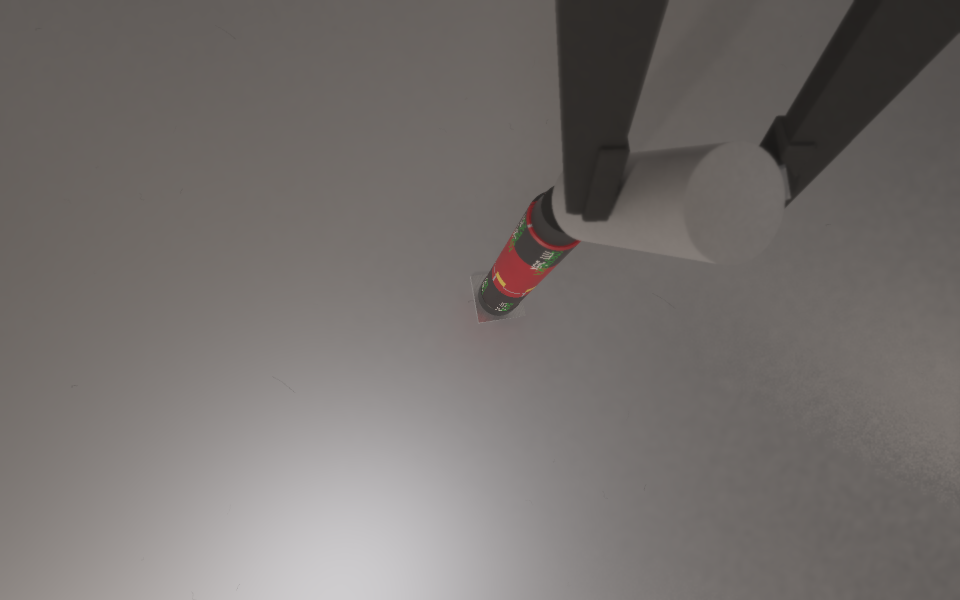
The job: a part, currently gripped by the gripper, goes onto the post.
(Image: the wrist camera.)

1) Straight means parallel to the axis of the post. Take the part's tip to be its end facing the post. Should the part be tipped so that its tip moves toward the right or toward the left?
Its tip should move toward the right.
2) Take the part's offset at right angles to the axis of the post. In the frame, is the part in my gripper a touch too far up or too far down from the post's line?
down
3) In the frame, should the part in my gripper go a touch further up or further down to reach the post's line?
up
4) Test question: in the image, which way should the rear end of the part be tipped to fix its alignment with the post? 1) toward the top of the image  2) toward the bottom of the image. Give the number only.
1
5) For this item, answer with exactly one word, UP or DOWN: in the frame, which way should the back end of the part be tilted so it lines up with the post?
UP
